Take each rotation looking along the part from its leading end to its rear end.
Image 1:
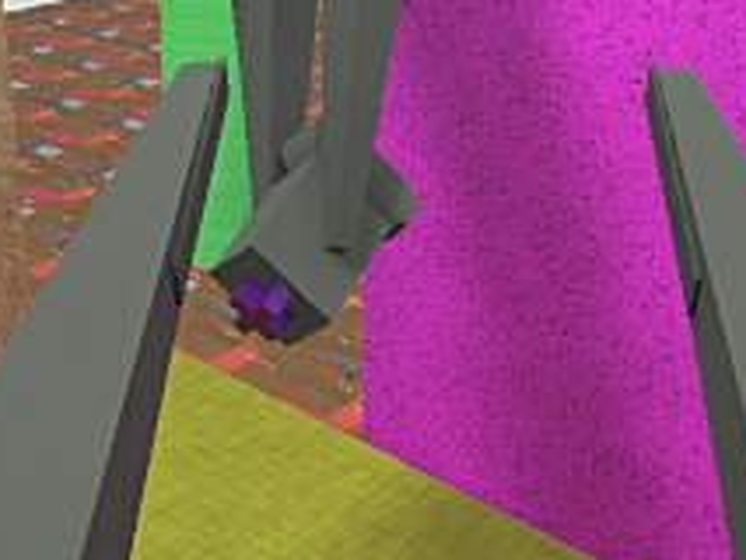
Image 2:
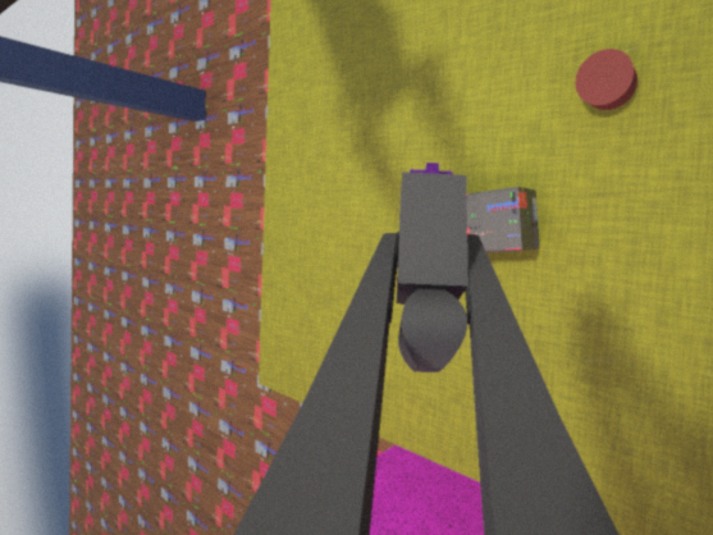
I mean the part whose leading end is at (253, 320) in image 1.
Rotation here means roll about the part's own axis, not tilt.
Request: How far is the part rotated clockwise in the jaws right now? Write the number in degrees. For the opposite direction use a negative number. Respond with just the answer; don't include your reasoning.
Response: -5.0
